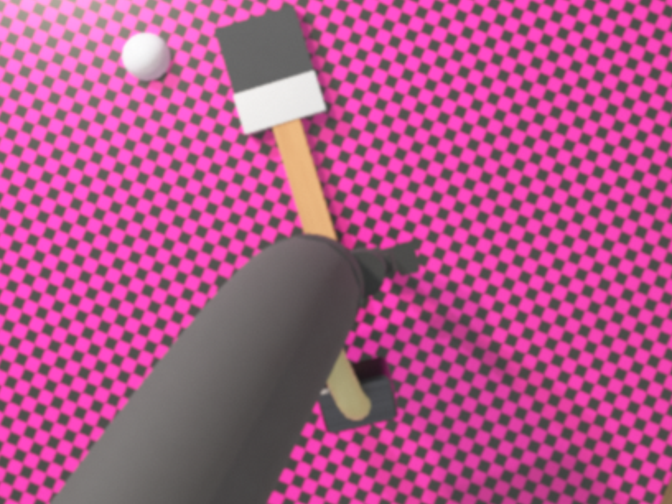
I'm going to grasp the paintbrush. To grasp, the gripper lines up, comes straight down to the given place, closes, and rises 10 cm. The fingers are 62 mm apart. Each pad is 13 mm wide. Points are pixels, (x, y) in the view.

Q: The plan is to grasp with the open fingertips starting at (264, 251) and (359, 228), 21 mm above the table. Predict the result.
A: The fingers miss it, and close on air.
